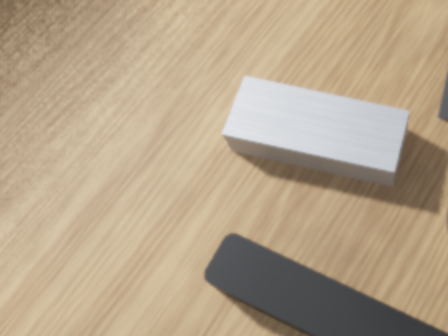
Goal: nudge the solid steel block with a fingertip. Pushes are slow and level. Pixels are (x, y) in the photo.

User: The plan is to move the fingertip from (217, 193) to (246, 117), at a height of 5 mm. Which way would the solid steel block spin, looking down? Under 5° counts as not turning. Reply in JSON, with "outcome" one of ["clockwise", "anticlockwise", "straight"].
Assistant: {"outcome": "clockwise"}
